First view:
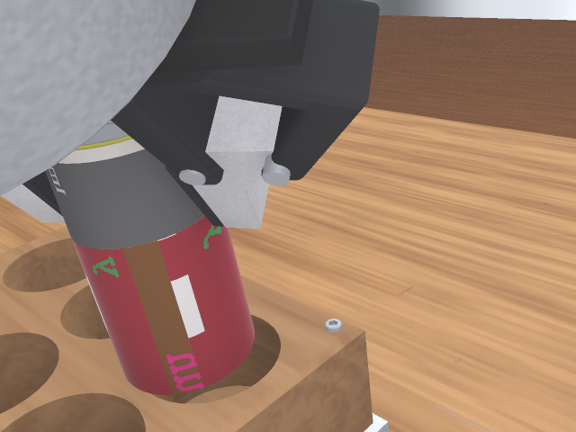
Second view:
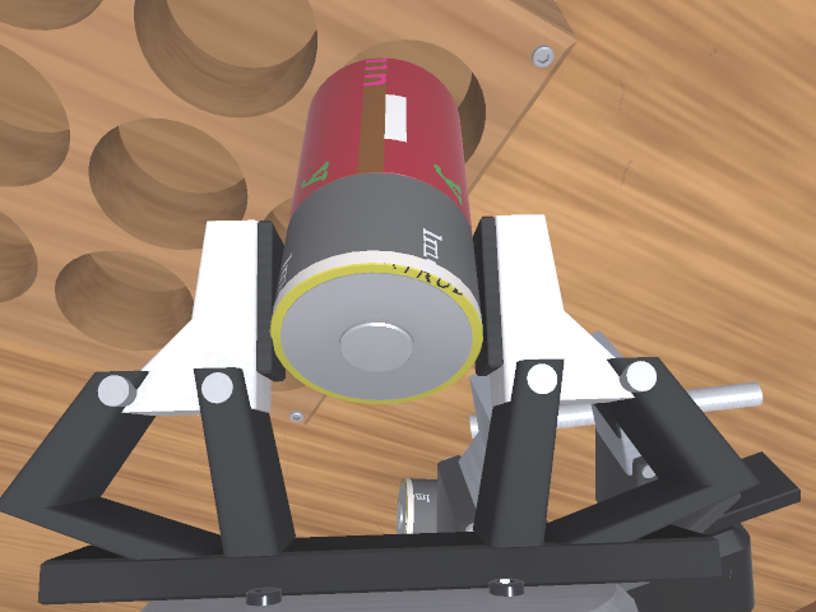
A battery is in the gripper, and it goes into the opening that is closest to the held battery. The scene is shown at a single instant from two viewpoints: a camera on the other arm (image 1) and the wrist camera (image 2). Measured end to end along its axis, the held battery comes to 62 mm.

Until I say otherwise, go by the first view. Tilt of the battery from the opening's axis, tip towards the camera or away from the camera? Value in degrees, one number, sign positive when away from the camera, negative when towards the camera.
2
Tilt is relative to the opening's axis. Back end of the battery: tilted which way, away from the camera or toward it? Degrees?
Toward the camera, 2°
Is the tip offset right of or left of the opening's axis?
Left
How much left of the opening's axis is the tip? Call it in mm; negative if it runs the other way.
4
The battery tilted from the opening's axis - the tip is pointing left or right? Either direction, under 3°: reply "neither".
Right
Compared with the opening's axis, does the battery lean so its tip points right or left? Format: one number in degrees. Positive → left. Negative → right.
-4
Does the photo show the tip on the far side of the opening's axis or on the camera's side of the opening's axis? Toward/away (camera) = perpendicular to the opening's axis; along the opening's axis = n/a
Far side
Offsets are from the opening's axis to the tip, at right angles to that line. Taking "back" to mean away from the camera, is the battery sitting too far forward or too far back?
too far back
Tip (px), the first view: [189, 346]
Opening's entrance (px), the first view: [209, 353]
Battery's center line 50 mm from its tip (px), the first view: [130, 163]
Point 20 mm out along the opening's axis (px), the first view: [194, 284]
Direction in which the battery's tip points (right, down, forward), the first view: [0.18, 0.87, 0.46]
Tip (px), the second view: [383, 129]
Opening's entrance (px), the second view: [404, 120]
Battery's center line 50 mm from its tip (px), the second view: [378, 293]
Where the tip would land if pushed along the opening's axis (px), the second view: [383, 124]
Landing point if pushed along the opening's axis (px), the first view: [190, 353]
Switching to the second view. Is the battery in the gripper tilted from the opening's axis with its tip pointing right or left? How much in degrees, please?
Right, 2°
